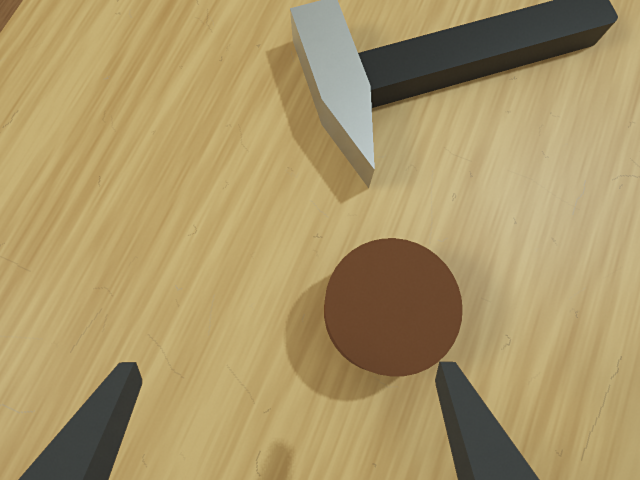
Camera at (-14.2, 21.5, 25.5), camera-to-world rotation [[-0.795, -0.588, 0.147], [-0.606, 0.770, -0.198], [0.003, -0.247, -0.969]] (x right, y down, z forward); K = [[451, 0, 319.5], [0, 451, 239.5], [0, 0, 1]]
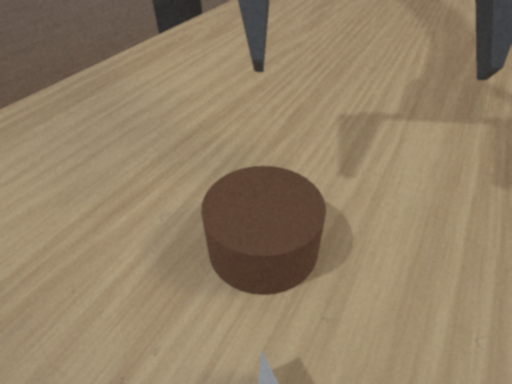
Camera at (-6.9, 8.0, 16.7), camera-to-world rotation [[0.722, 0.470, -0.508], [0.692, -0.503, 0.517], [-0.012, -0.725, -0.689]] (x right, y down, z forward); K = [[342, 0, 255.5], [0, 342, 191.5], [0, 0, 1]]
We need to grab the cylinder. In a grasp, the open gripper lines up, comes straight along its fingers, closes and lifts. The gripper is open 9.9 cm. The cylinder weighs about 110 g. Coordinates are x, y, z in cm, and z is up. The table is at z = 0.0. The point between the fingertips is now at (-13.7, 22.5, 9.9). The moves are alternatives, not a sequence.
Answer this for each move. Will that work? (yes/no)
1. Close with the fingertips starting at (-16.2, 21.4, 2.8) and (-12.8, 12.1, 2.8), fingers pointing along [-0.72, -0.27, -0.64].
yes
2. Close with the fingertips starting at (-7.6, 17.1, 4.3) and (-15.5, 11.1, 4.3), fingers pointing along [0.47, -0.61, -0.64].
no
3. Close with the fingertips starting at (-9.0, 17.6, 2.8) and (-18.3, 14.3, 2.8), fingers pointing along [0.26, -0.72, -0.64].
yes
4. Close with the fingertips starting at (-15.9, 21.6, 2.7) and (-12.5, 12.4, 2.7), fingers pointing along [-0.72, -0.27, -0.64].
yes
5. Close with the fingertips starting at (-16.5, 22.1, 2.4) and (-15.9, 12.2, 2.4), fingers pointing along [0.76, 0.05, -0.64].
yes
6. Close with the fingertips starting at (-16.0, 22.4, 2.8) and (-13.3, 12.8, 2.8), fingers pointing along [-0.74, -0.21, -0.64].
yes
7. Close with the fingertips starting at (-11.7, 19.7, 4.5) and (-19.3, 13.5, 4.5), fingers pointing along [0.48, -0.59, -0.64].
no
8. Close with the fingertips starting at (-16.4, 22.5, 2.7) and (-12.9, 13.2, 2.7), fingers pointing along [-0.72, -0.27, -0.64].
yes
